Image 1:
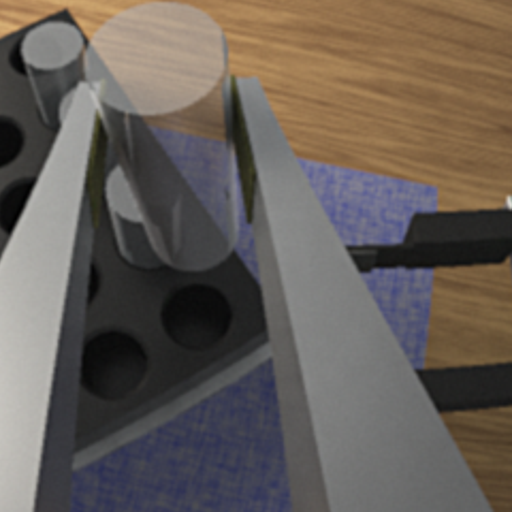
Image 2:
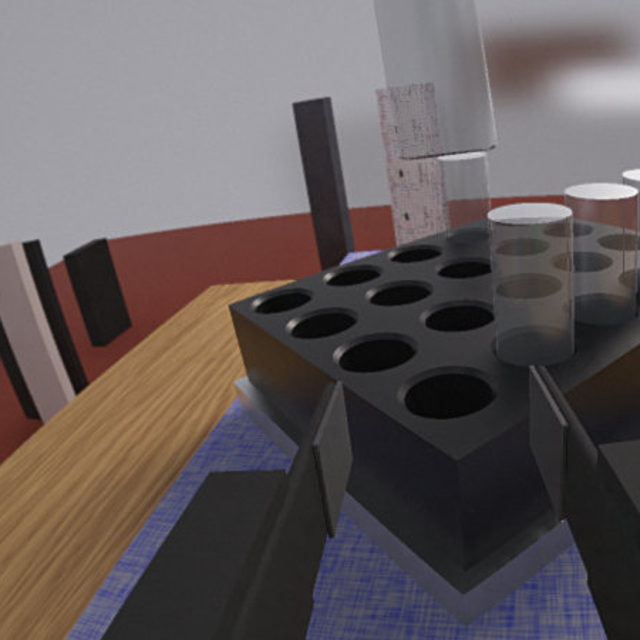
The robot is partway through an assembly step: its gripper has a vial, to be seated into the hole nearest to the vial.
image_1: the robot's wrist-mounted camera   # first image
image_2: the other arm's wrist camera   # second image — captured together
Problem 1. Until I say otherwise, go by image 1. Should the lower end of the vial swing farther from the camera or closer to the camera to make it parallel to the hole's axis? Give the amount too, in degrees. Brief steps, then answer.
If it were straight, the vial would be seen about 23° from end-on
It's seen about 23° from end-on
Its upper end leans 23 - 23 = 0°
So: 0°
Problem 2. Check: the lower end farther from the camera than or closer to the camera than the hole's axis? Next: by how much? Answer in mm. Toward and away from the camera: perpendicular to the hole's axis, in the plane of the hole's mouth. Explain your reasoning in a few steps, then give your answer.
Image 1: lower end at (194, 230), hole at (198, 313)
Image 2: lower end at (447, 154), hole at (447, 390)
Let g be the gap along the axis, d the offset away from image 1's camera, and s the offset to the right in image 1
s ≈ -3.9 mm
In image 1 it looks 25.2 mm out along the axis: 0.26 g + 0.96 d + 0.03 s = 25.2
In image 2 it looks 62.5 mm out along the axis: 0.85 g + 0.01 d - 0.52 s = 62.5
Solving: g = 71.1 mm, d = 7.1 mm
So: farther, 7.1 mm
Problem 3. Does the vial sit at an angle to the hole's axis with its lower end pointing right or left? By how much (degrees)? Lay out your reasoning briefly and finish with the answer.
Lower end at (194, 230)
50 mm back along its center line: (176, 149)
If it were straight, that would be at (198, 146)
The difference has a component of 22.3 px left
At about 4.28 px/mm, that's 22.3 / 4.28 = 5.2 mm
Its upper end leans asin(5.2 / 50) = 6° that way, so its lower end points right
So: right, 6°
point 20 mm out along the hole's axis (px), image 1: (200, 300)
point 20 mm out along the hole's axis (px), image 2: (441, 332)
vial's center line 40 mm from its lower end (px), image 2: (426, 11)
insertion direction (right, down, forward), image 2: [0.13, 0.89, 0.43]
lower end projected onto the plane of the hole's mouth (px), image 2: (469, 381)
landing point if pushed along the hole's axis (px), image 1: (190, 296)
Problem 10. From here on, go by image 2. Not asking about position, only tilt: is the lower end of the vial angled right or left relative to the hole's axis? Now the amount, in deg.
right, 1°
